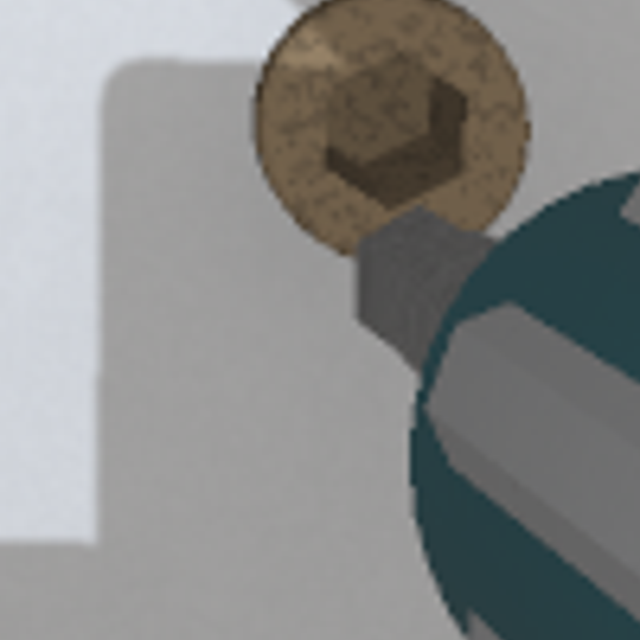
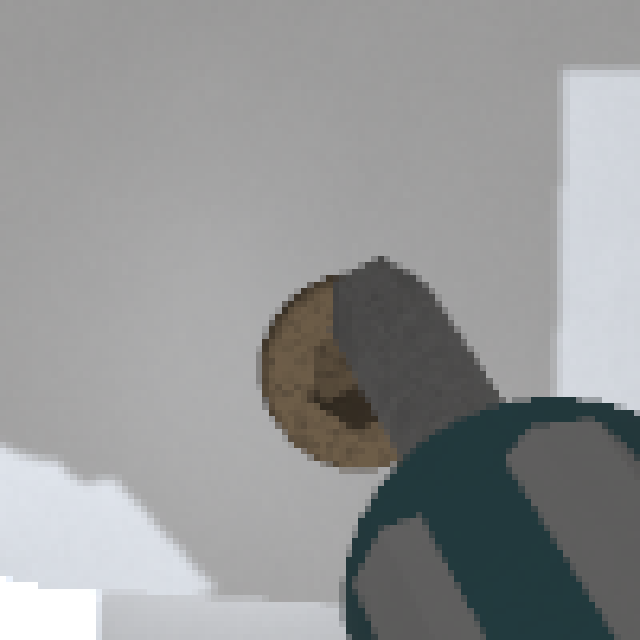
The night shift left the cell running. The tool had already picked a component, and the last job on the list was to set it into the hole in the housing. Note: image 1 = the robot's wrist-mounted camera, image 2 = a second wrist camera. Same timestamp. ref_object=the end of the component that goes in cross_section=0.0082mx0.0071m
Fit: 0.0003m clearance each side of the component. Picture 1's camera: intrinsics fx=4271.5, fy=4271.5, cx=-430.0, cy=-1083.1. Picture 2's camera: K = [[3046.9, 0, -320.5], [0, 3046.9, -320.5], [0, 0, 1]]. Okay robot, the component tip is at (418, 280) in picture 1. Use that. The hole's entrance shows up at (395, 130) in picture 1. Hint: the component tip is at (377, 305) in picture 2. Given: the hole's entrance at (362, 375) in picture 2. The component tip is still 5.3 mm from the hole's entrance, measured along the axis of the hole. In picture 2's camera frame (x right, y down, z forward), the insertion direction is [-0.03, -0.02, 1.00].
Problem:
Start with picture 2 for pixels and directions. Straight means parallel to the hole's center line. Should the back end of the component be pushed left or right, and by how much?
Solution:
Right, 3°

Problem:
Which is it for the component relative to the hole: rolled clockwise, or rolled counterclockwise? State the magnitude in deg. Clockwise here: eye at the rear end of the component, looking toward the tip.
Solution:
Counterclockwise, 3°

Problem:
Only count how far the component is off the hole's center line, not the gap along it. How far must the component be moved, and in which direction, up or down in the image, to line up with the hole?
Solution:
6.8 mm down

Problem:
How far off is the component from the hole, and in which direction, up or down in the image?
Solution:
6.8 mm up

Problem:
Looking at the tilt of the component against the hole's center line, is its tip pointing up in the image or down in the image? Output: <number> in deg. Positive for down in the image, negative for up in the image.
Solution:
-7

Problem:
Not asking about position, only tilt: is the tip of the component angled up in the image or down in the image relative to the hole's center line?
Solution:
Up

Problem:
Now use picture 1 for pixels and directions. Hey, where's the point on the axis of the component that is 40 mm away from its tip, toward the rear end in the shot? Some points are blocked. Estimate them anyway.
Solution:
(627, 419)

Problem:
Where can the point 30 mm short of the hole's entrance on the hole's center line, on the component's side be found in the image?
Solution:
(510, 285)

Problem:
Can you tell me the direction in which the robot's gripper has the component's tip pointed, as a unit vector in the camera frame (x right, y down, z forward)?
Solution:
[-0.04, 0.16, 0.99]

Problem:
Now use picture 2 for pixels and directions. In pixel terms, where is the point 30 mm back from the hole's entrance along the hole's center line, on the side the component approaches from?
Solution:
(472, 484)

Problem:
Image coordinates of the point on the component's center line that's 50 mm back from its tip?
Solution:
(548, 591)

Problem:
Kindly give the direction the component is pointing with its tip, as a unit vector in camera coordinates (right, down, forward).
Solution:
[0.02, -0.14, 0.99]

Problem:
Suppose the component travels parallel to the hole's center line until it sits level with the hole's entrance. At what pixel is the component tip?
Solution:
(359, 289)

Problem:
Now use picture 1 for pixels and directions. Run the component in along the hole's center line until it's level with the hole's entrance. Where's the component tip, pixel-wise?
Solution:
(400, 253)
